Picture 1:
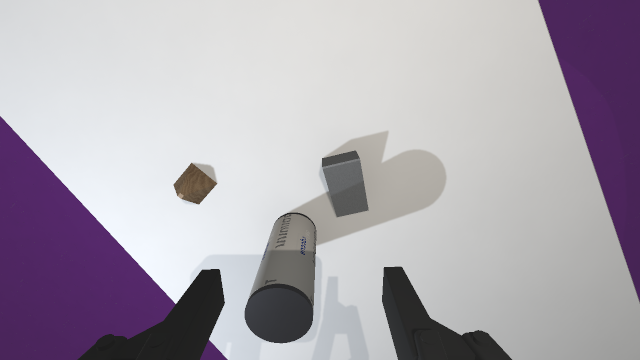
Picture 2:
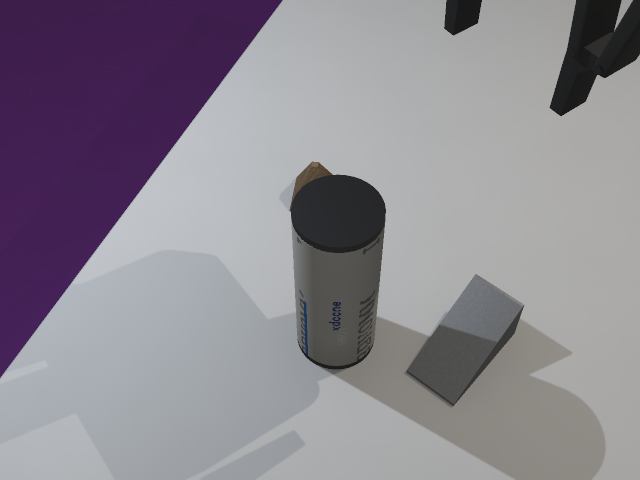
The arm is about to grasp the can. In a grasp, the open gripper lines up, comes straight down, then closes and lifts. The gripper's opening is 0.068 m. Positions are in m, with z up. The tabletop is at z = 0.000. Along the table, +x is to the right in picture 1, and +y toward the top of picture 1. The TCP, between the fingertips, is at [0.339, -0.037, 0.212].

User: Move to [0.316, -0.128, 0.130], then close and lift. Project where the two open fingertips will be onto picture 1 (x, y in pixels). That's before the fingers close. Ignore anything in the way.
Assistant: [239, 315] and [325, 314]

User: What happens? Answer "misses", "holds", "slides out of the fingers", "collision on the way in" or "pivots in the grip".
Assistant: holds

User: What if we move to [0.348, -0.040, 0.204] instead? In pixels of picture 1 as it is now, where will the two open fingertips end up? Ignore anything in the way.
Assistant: [248, 280] and [399, 278]

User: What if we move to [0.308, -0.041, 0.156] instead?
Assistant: [202, 231] and [313, 230]

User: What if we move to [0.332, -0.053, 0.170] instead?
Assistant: [236, 261] and [354, 260]

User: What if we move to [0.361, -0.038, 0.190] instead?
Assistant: [281, 259] and [420, 257]
